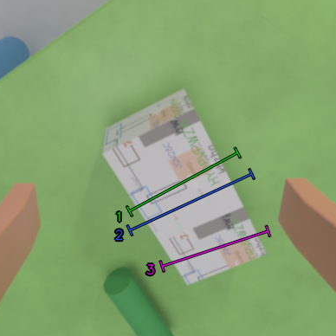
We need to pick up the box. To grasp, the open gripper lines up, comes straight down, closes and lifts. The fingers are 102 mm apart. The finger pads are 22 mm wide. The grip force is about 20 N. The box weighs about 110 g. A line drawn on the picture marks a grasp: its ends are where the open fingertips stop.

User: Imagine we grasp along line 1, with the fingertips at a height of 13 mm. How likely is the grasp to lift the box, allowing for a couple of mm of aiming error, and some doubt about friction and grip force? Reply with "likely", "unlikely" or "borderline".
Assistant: likely
